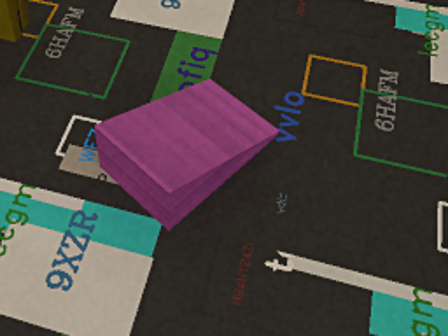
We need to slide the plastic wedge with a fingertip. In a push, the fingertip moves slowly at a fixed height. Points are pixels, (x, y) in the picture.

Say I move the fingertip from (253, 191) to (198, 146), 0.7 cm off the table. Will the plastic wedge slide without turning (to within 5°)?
No

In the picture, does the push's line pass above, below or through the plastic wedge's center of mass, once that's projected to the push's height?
Above it

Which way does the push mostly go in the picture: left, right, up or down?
left
